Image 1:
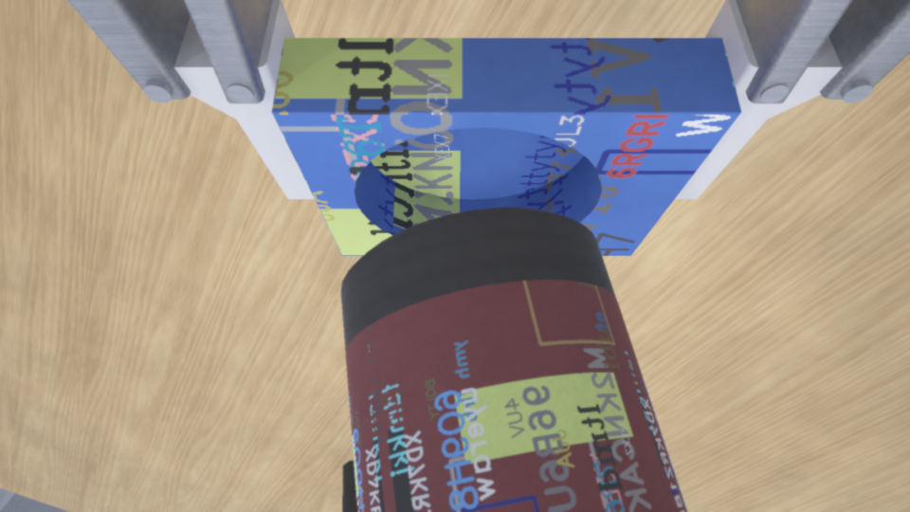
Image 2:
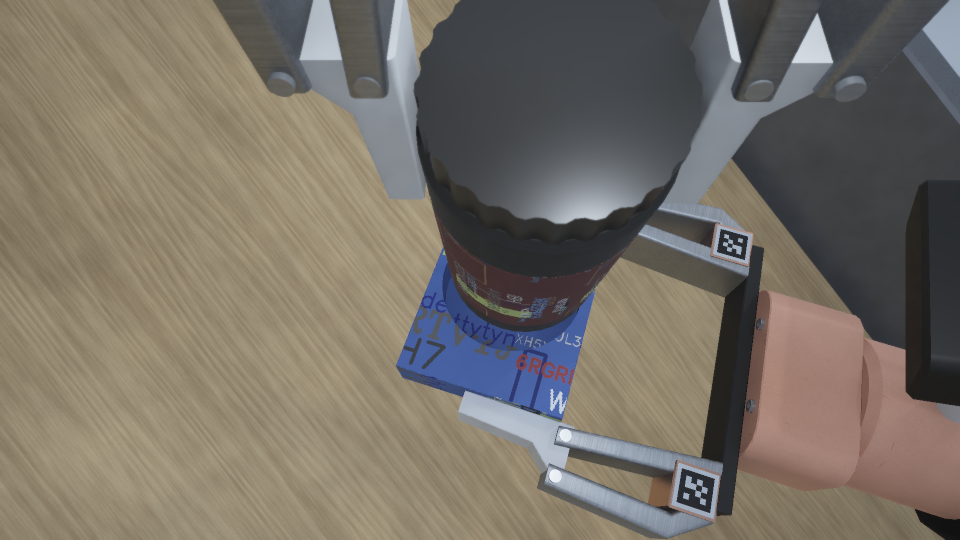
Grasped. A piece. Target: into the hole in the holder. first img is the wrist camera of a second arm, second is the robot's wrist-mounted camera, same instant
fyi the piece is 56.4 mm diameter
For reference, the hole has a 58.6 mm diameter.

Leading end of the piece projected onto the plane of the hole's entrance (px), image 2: (520, 280)
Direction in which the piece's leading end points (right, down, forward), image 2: [0.02, 0.26, 0.96]
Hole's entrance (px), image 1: (477, 202)
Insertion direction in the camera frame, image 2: [0.02, 0.43, 0.90]
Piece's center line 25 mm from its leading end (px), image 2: (526, 240)
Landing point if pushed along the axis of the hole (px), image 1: (468, 196)
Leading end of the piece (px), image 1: (469, 272)
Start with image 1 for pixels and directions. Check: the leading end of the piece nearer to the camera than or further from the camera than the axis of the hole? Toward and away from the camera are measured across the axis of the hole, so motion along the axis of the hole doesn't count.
Nearer
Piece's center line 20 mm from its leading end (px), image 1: (487, 359)
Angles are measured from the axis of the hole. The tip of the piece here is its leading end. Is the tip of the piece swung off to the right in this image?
No.
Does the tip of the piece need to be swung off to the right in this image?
Yes.
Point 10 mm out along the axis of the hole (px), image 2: (513, 273)
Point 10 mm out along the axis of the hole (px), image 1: (477, 239)
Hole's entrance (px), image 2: (512, 283)
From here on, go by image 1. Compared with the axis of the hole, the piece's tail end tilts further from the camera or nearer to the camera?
Nearer
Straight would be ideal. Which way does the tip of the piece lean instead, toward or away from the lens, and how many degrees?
Away from the lens, 3°
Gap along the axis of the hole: 19.3 mm
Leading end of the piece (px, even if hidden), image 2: (522, 260)
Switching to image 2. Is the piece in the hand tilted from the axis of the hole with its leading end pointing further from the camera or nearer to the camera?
Further
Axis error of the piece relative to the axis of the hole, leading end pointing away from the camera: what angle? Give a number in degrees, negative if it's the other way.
10
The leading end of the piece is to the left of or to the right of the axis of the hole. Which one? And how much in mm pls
3.3 mm right
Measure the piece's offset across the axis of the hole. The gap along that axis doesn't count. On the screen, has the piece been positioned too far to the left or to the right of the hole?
It has been positioned too far to the right.
